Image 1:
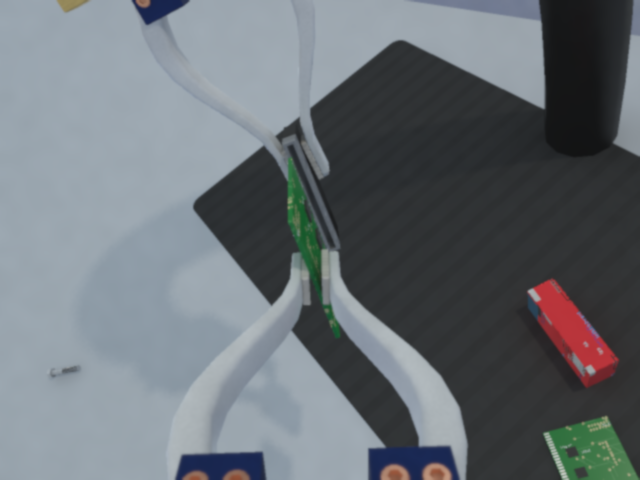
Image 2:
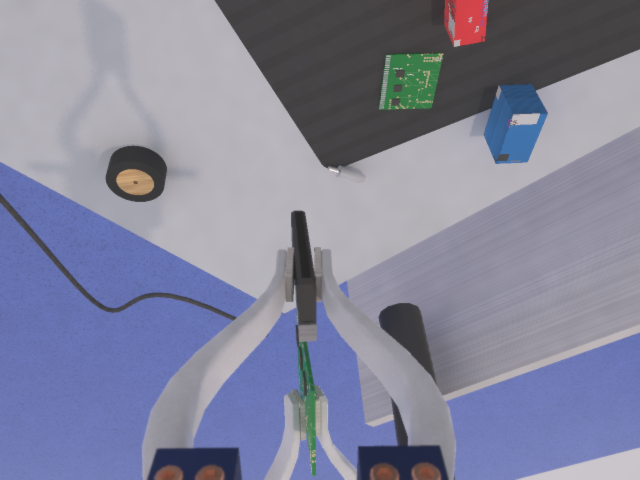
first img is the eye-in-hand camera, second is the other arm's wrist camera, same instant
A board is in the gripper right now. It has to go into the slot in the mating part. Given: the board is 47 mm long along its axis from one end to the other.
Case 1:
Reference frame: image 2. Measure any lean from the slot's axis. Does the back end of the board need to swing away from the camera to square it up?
No
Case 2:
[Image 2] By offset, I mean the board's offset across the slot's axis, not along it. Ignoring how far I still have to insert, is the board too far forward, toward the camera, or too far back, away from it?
It's too far forward.
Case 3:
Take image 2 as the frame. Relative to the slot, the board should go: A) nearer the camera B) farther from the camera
B
